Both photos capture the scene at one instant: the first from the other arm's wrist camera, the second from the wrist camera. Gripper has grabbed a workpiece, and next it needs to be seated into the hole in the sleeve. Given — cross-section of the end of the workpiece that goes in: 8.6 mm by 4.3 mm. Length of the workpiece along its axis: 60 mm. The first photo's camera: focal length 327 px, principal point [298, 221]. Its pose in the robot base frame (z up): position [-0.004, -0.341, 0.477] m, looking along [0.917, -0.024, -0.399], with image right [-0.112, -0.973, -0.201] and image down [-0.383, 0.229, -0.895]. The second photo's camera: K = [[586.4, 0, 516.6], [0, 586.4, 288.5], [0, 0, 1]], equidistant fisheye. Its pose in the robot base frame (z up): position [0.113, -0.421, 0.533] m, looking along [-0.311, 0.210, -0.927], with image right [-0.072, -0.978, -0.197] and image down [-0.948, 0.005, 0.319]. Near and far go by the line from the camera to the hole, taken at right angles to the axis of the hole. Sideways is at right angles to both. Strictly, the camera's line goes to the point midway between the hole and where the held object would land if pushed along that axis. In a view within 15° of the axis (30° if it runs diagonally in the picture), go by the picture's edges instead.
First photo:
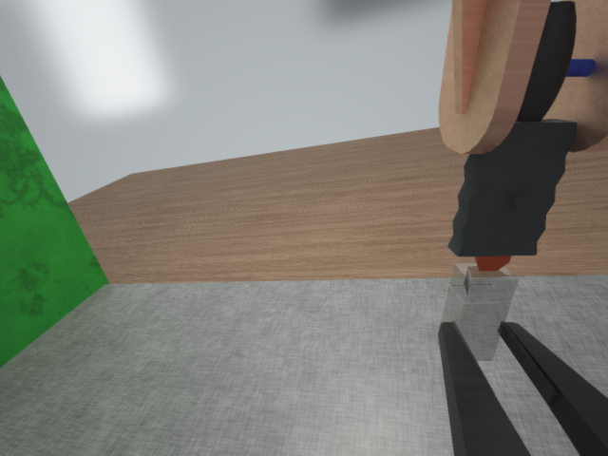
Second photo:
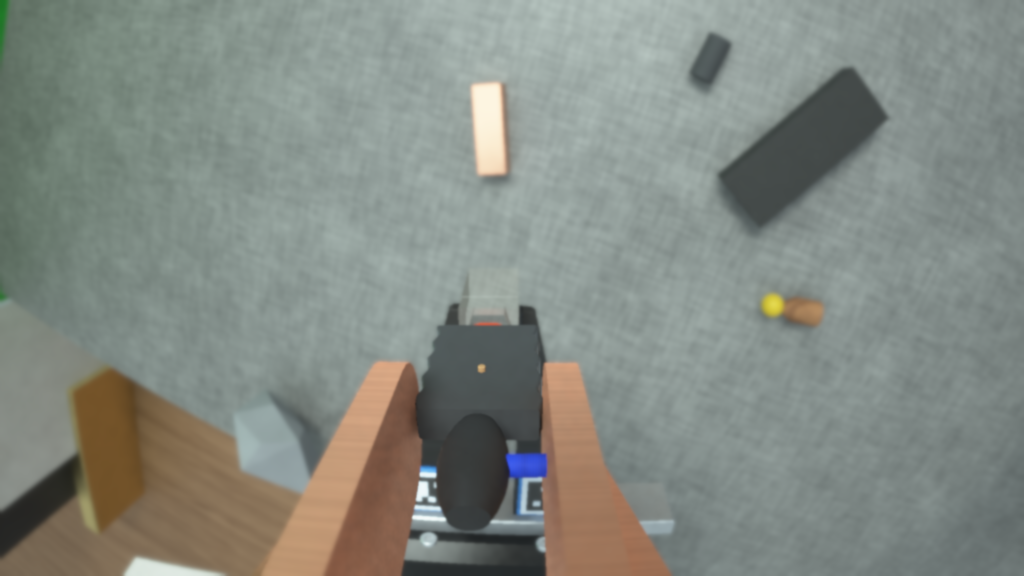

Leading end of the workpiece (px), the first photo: [485, 268]
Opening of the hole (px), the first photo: [485, 271]
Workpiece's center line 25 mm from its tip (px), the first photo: [510, 178]
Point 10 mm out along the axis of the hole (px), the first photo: [494, 238]
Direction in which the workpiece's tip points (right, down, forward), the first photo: [0.00, 0.91, 0.41]
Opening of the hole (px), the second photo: [488, 326]
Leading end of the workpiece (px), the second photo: [488, 328]
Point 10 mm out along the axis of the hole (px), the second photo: [486, 346]
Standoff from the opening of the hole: 0.8 mm
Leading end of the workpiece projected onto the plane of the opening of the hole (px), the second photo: [488, 326]
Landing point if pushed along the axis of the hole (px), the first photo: [485, 271]
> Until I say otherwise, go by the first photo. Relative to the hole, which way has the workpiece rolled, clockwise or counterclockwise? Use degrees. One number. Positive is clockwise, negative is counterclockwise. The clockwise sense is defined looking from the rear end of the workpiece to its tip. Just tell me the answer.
0
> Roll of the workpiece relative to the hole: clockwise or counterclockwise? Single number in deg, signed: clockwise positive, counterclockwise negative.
0
